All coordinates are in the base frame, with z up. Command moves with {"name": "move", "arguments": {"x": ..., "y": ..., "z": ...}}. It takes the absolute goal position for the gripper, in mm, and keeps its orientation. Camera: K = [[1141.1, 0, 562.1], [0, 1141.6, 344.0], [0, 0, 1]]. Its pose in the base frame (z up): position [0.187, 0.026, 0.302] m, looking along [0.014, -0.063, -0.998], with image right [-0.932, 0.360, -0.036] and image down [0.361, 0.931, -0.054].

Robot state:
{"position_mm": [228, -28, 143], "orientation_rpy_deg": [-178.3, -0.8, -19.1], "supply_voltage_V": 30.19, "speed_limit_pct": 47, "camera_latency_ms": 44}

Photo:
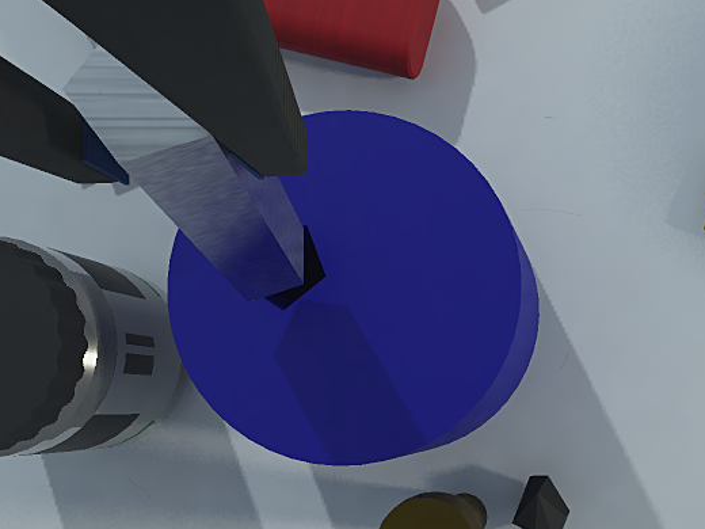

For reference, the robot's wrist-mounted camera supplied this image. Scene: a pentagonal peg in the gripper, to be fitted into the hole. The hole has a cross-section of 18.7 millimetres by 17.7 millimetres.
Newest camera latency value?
44 ms

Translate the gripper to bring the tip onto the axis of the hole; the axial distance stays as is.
{"name": "move", "arguments": {"x": 228, "y": -28, "z": 143}}
